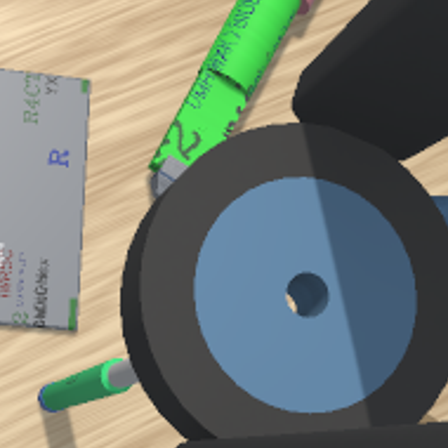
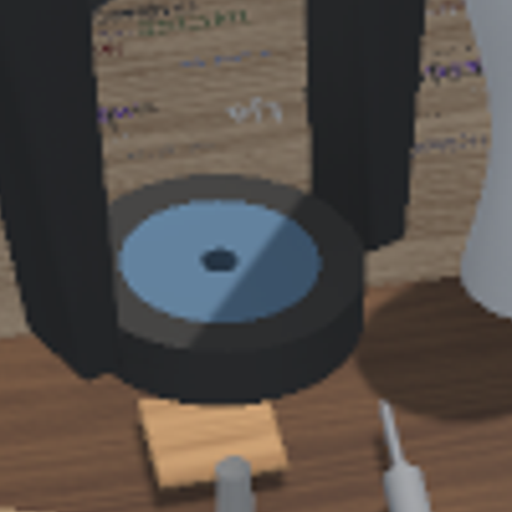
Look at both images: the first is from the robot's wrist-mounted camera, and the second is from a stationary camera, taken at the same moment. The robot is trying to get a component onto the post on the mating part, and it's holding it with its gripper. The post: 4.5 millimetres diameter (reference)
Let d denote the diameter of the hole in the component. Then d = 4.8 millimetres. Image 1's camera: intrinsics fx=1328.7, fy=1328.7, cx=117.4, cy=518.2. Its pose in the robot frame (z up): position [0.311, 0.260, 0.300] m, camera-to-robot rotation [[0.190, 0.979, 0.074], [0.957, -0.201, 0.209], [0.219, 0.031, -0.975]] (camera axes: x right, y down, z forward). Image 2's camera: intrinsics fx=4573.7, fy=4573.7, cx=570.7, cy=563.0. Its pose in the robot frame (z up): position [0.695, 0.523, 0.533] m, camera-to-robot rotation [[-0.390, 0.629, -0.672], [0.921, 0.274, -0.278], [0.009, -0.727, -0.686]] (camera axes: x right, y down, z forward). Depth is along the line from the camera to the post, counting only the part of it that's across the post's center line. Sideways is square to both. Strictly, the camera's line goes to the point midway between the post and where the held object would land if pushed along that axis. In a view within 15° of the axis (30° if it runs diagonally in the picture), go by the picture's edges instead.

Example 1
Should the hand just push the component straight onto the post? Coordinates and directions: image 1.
Not yet. Tilt the component's back end 3° down in the image and 2° towards the camera, pivoting on its leading end. Move the component 1.2 mm down in the image and 1.2 mm away from the camera. Then push it straight on.
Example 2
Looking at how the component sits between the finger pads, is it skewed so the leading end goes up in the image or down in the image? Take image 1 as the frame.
Down
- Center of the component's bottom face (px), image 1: [276, 311]
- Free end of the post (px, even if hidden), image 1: [227, 338]
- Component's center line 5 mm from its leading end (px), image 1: [292, 302]
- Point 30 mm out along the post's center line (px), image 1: [311, 310]
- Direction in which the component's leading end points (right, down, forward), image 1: [-0.24, 0.03, 0.97]
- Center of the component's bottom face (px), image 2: [219, 319]
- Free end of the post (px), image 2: [233, 462]
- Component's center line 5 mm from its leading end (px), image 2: [219, 288]
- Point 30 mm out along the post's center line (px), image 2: [223, 284]
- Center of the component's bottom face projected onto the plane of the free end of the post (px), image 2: [226, 454]
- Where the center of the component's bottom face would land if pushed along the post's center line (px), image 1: [216, 332]
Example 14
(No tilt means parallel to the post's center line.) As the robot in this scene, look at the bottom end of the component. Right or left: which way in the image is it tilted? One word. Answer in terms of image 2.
left
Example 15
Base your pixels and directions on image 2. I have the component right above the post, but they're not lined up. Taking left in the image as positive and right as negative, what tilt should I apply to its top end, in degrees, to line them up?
3°
